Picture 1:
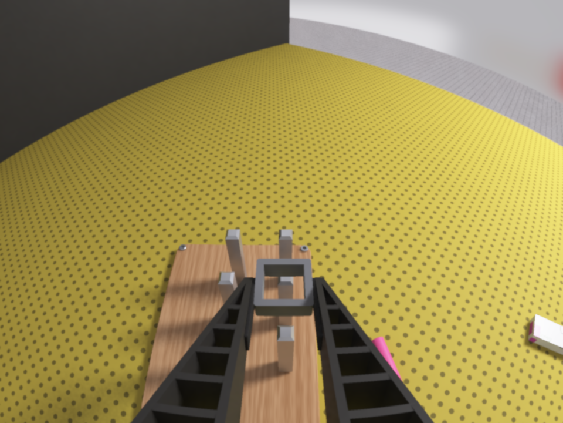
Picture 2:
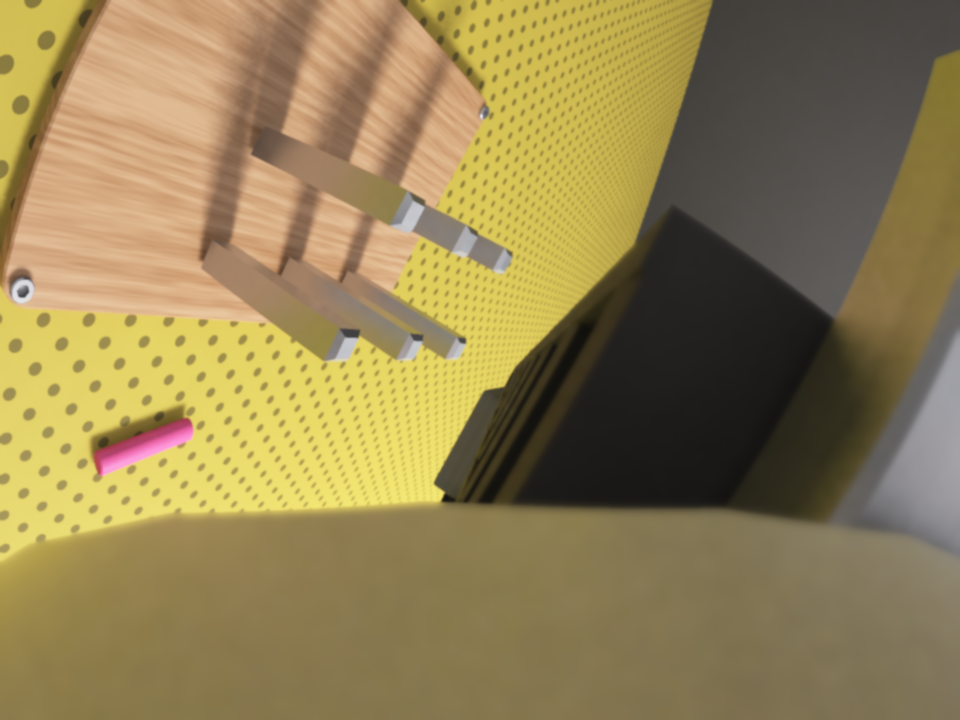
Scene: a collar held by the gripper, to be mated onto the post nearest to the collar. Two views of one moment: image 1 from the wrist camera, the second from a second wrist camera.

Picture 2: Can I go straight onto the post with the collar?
Yes. It's lined up and straight, so guide it straight on.
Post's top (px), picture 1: (285, 332)
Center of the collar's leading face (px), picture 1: (283, 292)
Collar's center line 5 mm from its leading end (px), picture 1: (283, 286)
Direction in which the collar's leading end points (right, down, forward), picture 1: [0.00, 0.72, 0.70]
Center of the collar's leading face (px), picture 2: (477, 431)
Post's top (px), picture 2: (347, 348)
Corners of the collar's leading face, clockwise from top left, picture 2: (483, 388), (517, 383), (471, 464), (431, 485)
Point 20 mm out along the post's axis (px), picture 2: (410, 392)
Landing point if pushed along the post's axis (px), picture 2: (350, 346)
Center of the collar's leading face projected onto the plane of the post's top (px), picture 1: (284, 330)
